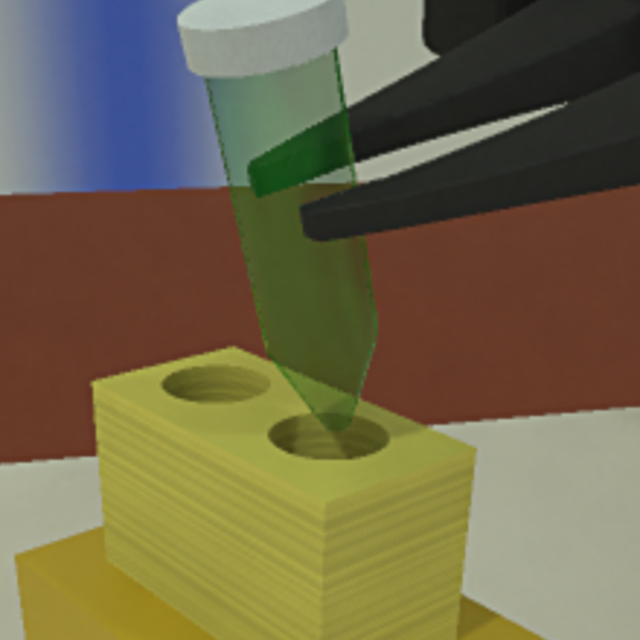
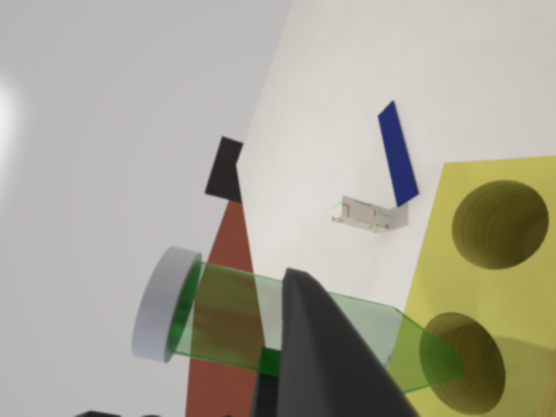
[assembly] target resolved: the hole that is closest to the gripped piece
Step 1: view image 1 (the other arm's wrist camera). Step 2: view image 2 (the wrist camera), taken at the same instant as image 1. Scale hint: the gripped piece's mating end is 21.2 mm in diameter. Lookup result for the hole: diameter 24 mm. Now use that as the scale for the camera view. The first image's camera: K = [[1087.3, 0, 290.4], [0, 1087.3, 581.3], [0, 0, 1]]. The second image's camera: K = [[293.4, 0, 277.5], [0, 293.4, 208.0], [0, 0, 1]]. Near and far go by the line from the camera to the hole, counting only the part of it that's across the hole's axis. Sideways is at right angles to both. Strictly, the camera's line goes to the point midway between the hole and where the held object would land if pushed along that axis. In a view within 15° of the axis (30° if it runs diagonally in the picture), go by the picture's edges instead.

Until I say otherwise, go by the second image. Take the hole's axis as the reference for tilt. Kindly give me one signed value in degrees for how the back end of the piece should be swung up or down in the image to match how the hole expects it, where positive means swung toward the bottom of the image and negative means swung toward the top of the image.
+6.3°
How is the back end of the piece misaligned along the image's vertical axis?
Tilted up
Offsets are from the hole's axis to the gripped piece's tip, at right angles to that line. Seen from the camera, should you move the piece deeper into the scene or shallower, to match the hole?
Deeper
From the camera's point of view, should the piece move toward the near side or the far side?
Toward the far side.
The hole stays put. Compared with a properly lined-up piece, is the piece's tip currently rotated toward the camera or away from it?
The tip is rotated 14.5° toward the camera.
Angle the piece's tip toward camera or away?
away
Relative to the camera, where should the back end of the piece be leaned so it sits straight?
Toward the camera
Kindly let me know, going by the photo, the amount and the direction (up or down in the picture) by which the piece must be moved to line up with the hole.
Up, 1.2 mm
